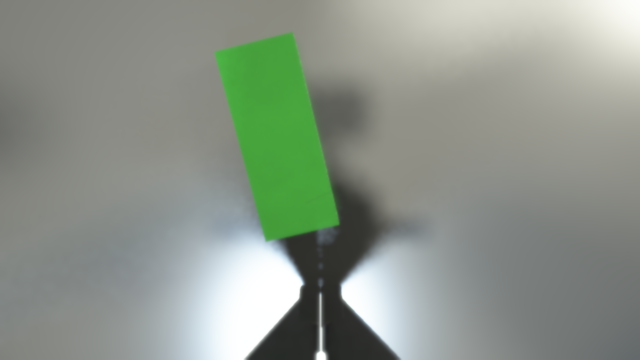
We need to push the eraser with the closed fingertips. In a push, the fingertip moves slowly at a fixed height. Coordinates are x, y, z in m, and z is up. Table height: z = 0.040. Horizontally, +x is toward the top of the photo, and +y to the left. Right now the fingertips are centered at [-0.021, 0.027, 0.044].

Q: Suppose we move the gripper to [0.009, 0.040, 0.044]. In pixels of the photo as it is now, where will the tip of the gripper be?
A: [277, 206]

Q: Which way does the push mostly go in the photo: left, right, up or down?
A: up

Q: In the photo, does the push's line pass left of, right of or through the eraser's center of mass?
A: Left of it

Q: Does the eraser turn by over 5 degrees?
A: Yes

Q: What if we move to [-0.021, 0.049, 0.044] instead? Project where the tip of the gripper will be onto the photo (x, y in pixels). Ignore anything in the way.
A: [249, 298]
